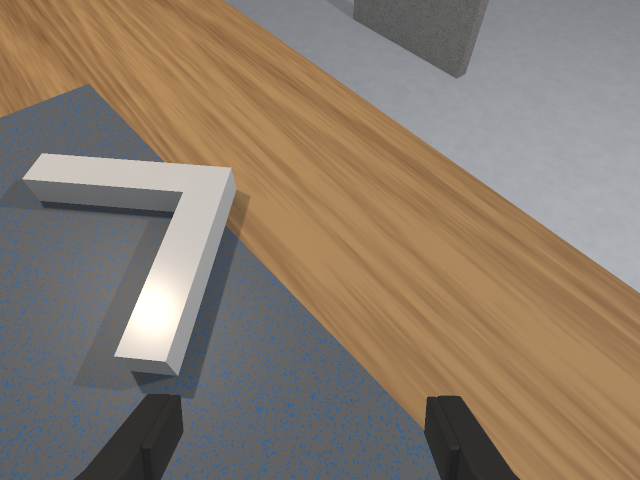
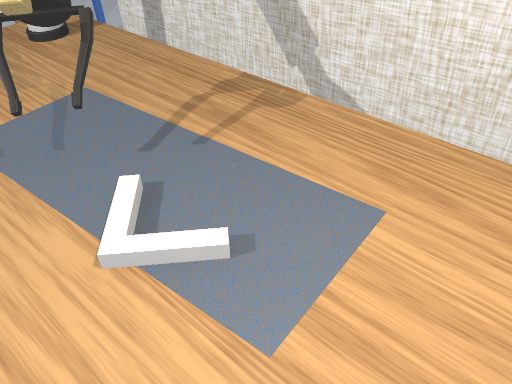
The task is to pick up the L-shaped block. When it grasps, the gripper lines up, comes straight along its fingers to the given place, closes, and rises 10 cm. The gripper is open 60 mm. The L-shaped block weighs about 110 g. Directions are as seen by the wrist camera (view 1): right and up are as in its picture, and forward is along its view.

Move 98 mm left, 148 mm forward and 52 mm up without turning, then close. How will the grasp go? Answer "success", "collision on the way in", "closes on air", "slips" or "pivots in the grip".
collision on the way in

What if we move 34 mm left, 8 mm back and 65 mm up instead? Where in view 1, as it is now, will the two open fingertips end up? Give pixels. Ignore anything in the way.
[18, 142] and [284, 144]

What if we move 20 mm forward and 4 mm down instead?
[205, 395] and [407, 396]

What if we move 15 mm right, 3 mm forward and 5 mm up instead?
[247, 388] and [481, 389]
